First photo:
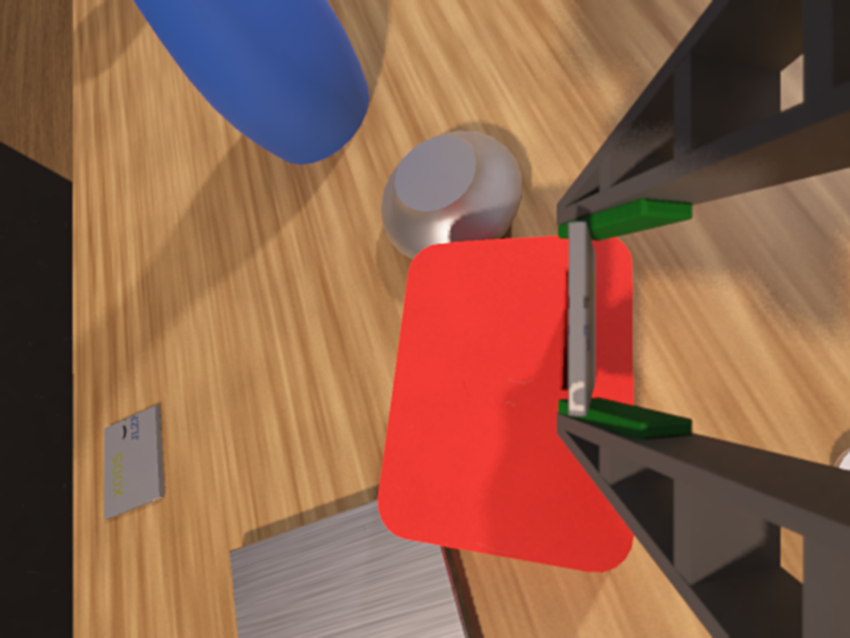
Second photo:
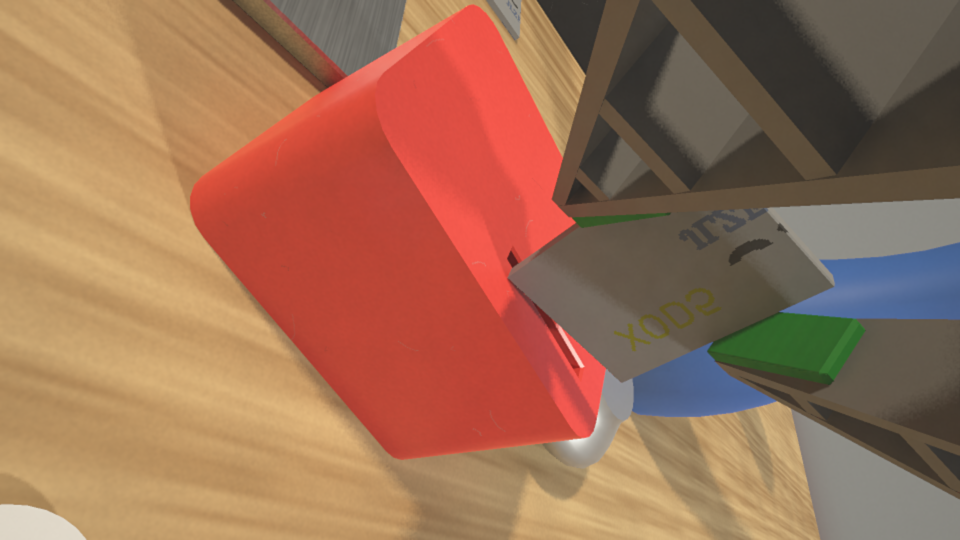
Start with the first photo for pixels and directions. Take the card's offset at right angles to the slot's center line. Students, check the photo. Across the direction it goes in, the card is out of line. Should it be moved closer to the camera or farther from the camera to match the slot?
Farther
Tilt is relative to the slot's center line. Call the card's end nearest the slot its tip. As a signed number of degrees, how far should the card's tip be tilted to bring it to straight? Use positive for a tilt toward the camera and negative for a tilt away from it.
+17.8°
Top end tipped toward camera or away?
toward
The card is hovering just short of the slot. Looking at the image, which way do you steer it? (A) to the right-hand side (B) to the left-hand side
B
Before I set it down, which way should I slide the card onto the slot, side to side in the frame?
Left
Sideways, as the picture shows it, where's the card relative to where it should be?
Too far right
